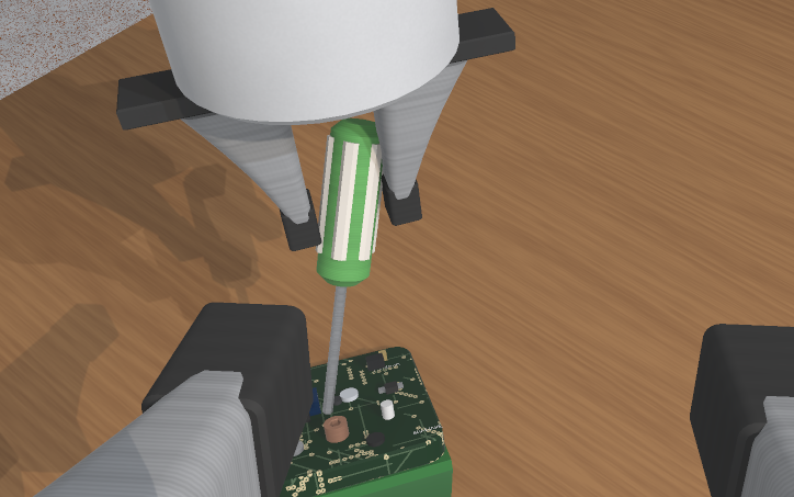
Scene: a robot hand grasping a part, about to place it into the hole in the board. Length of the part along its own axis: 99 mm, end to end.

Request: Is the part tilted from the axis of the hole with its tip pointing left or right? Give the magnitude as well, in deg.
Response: 16 deg left

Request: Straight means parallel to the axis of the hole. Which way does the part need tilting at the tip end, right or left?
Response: Right

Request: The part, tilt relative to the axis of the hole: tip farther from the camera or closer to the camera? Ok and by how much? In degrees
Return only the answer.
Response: 1 deg closer

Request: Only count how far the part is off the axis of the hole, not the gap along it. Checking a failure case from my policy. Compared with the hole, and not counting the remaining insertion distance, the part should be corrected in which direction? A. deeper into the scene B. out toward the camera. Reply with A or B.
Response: B

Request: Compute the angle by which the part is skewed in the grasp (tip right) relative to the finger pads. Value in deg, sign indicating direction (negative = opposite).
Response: -18

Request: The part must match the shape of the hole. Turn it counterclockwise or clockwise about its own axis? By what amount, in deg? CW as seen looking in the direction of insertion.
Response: Hard to tell from this view: somewhere between 36 deg clockwise and 8 deg counterclockwise. I'd look again from closer, or from another side.

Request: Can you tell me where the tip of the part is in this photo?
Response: (327, 412)

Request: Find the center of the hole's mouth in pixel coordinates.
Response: (335, 422)

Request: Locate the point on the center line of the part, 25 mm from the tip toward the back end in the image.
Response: (335, 343)

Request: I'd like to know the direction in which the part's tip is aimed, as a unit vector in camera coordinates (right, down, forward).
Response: [-0.15, 0.96, 0.24]

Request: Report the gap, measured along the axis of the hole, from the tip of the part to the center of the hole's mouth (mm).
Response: 3.7

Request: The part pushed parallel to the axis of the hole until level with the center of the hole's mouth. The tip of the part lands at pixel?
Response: (329, 421)

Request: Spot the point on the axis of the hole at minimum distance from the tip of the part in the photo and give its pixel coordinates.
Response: (333, 413)
